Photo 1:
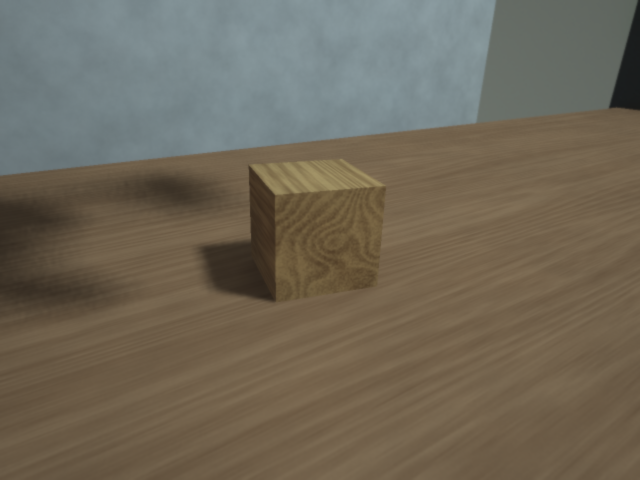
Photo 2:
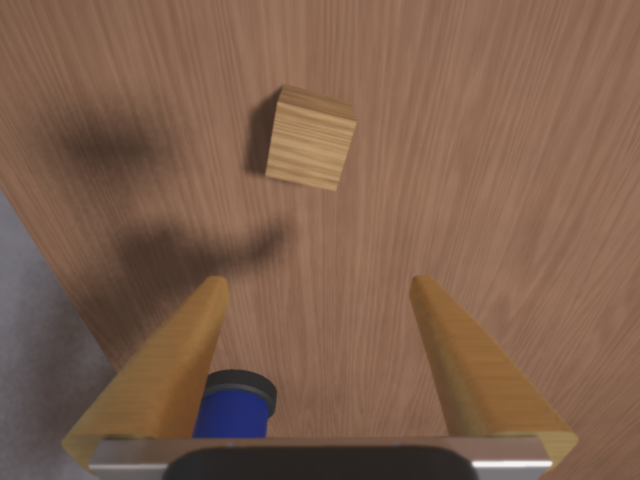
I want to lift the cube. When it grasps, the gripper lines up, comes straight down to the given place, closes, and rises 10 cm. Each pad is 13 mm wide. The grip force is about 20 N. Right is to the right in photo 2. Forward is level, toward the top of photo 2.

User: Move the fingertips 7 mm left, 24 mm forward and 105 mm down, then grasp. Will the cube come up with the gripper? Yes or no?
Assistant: Yes

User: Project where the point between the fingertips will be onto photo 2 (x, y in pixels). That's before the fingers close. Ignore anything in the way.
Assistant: (307, 133)

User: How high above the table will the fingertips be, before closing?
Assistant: 21 mm
